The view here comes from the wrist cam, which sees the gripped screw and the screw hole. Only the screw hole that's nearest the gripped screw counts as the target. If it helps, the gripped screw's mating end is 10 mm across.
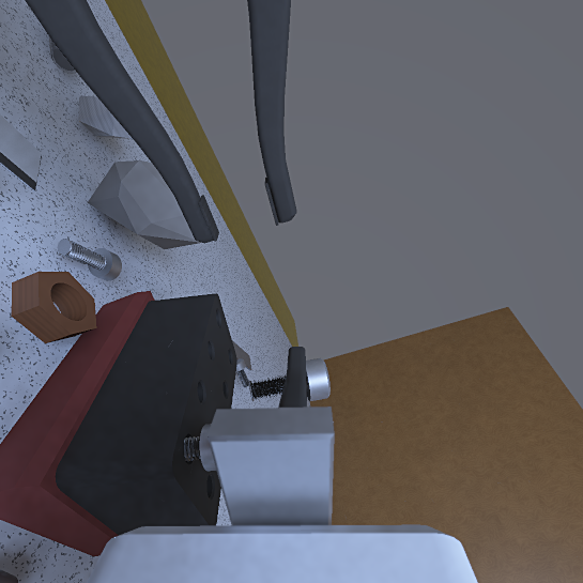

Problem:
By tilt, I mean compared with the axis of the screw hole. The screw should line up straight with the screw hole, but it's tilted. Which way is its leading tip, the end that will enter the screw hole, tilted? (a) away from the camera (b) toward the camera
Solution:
b
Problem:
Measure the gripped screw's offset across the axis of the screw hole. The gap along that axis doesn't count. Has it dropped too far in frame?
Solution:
Yes
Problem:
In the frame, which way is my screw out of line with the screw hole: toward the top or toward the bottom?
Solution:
bottom
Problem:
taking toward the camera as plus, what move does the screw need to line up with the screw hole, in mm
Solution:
-10.3 mm
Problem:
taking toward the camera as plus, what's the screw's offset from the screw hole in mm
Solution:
+10.3 mm
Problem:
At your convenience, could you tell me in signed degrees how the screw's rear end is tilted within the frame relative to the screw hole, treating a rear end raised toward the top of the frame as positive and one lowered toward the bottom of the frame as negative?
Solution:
+4°
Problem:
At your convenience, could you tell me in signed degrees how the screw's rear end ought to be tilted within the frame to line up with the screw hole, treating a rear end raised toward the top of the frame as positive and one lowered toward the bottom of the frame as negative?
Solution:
-4°
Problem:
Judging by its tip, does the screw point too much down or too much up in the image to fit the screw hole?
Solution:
down
